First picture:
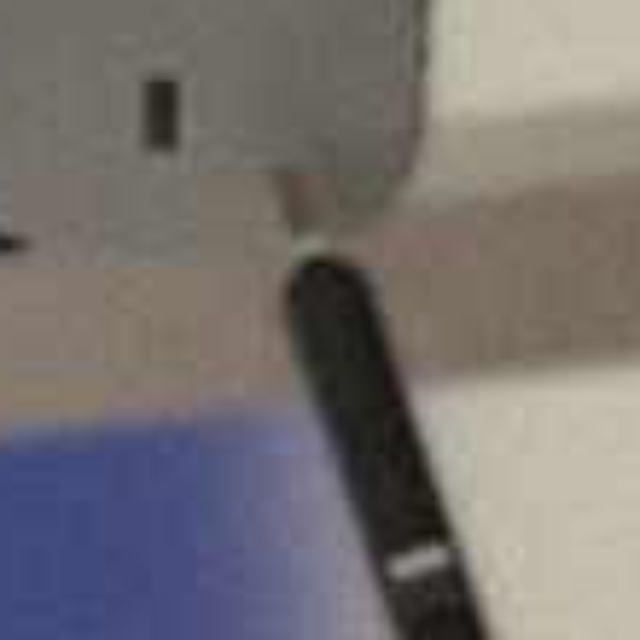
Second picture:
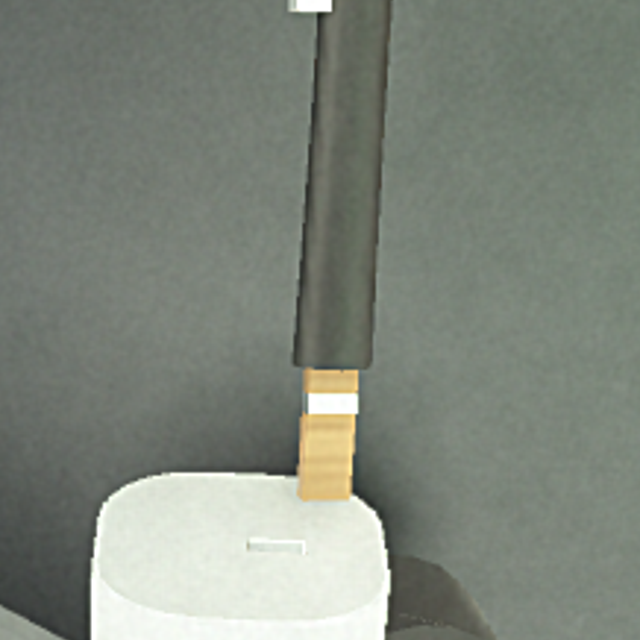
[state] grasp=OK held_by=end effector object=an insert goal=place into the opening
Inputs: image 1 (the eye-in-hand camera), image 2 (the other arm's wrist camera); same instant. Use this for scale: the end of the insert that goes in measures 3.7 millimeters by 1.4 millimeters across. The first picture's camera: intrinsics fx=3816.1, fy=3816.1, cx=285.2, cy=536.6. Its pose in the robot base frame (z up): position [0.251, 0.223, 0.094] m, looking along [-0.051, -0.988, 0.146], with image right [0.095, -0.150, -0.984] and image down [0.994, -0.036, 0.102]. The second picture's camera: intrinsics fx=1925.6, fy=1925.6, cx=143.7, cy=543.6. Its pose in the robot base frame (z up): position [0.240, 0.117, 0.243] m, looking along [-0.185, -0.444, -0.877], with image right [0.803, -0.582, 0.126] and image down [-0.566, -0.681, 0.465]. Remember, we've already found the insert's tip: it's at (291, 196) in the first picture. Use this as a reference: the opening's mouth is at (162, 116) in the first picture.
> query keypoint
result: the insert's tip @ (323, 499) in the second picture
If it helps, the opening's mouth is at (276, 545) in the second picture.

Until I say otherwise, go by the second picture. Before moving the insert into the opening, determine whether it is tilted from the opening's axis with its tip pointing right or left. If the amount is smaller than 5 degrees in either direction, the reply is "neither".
neither
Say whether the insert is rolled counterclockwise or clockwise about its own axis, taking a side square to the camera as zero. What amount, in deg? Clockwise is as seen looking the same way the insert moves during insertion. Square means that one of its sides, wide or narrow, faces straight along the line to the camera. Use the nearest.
Unclear from this view: somewhere between 4 degrees clockwise and 24 degrees counterclockwise. A closer look or another angle would help.
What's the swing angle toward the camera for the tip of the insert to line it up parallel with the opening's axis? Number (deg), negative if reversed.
-13
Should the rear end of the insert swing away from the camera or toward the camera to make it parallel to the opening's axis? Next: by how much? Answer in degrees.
13 degrees toward
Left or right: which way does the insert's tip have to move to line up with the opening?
Left
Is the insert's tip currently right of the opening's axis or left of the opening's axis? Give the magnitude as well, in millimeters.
3.1 mm right
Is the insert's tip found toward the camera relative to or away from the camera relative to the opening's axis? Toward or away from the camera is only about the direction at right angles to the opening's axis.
Away
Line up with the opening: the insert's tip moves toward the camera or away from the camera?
Toward
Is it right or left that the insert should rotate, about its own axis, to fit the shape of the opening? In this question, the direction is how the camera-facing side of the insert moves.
Left
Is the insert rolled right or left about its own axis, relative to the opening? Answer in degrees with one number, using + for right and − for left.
14
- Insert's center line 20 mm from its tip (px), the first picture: (372, 434)
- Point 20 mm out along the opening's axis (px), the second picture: (295, 278)
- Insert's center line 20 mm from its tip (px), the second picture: (341, 224)
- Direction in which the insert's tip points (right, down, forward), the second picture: [-0.04, 0.97, 0.25]
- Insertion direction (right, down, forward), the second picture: [-0.03, 0.89, 0.46]
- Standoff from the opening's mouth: 1.0 mm
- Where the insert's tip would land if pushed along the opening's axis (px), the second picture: (322, 510)
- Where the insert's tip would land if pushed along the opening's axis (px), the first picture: (292, 186)
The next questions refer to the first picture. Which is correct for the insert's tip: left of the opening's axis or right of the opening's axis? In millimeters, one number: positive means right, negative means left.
6.4
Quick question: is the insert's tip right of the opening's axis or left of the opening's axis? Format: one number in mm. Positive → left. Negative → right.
-6.4
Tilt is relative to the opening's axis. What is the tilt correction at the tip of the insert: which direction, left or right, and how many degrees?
Right, 13°
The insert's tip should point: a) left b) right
b
